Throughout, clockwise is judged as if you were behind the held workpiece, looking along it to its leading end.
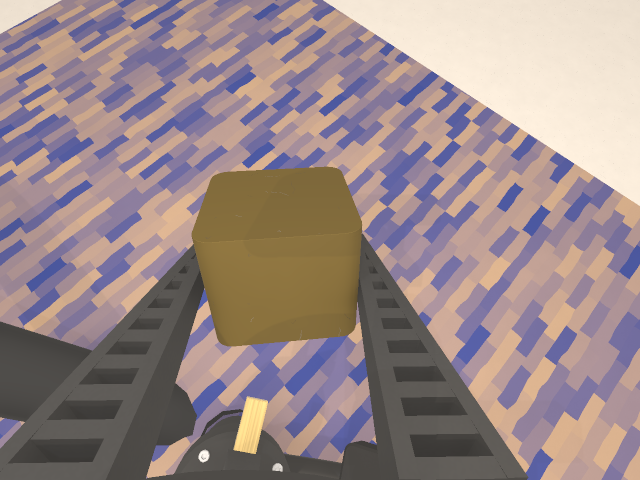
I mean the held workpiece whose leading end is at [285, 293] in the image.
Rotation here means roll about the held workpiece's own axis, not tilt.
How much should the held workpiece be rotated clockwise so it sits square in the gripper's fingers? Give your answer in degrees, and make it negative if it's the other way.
5

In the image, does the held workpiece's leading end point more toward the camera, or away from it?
away
